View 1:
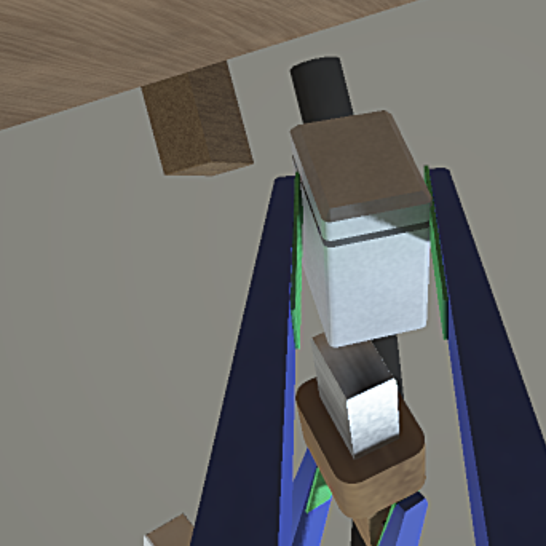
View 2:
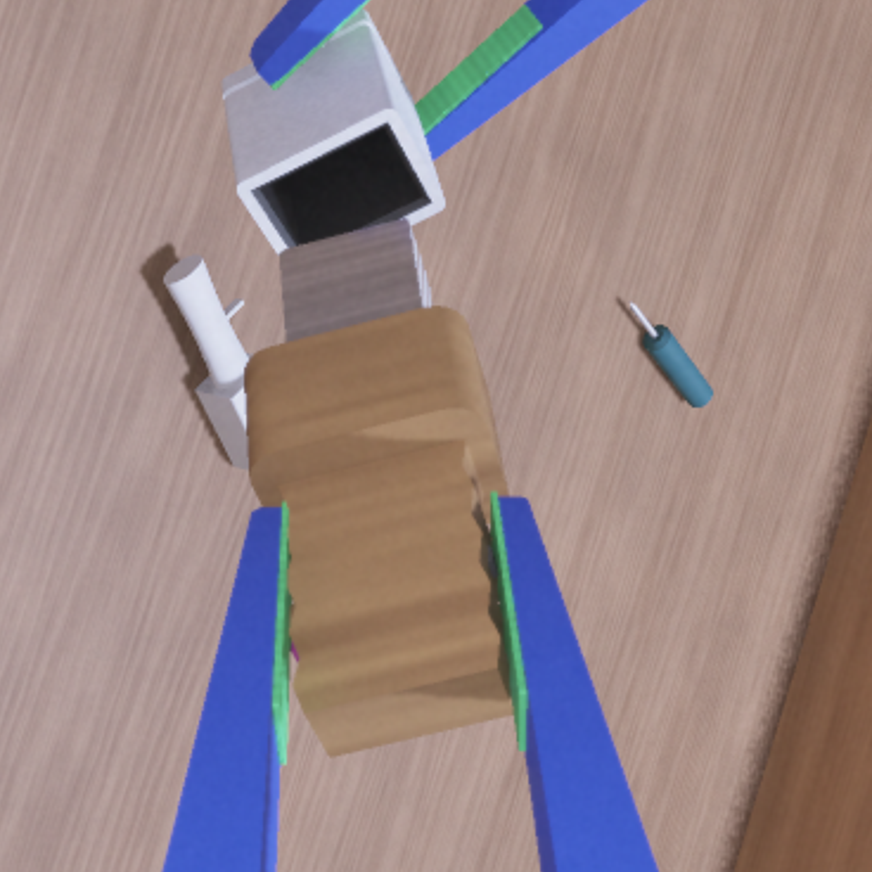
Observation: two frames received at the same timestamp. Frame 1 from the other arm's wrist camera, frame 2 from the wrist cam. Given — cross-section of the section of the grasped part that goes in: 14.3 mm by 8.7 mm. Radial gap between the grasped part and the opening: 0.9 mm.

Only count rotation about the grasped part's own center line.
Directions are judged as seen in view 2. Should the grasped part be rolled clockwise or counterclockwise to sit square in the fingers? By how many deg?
13.1 deg clockwise
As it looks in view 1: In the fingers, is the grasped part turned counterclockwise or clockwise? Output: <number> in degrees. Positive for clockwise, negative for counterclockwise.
+13.1
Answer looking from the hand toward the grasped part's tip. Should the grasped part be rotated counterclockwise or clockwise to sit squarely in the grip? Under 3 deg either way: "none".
Clockwise
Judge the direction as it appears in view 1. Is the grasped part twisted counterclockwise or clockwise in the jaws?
Clockwise
